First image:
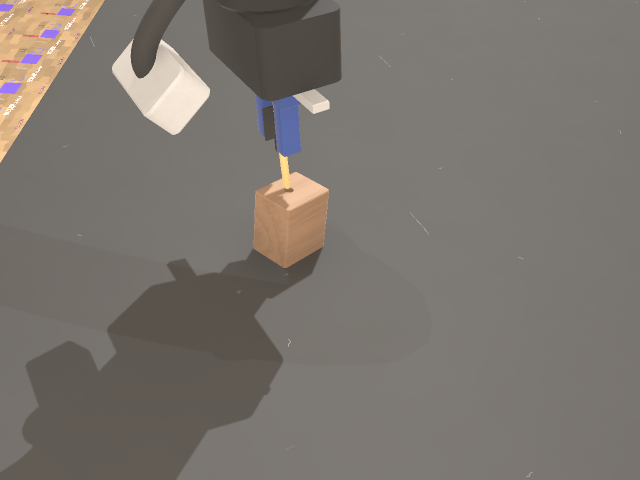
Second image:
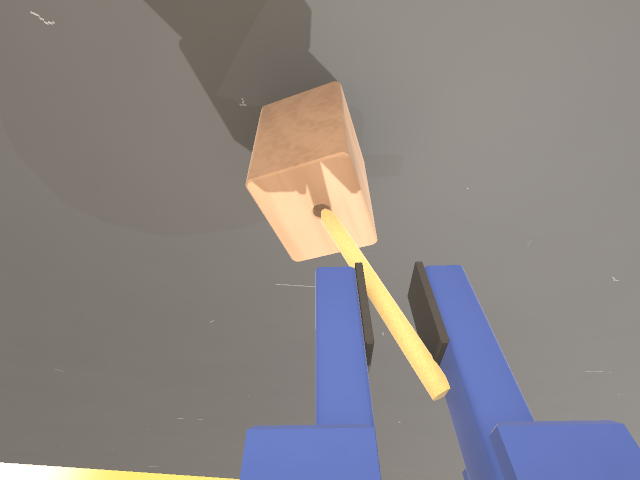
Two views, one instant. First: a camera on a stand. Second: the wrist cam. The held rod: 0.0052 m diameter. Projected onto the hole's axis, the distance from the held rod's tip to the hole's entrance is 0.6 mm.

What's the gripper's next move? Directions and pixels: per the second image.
Swing the held rod's back end 22.8° left, pivoting on its leading end. Move the held rod 1.0 mm left and 0.7 mm farther from the camera. Then push it straight in.
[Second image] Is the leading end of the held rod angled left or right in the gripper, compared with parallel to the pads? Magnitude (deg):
22.8° left
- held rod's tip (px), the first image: [287, 188]
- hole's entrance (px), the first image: [288, 189]
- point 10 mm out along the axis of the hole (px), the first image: [289, 177]
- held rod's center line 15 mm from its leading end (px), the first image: [284, 167]
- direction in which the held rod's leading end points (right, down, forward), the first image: [0.11, 0.96, 0.26]
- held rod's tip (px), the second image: [324, 211]
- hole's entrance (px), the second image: [321, 211]
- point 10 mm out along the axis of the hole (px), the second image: [321, 233]
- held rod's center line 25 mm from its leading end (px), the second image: [360, 266]
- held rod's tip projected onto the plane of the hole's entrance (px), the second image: [324, 210]
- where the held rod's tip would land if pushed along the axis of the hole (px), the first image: [287, 189]
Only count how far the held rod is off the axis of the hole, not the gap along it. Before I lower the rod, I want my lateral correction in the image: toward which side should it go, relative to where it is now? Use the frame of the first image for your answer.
The right.
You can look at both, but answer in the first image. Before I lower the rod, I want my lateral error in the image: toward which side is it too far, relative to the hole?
The left.
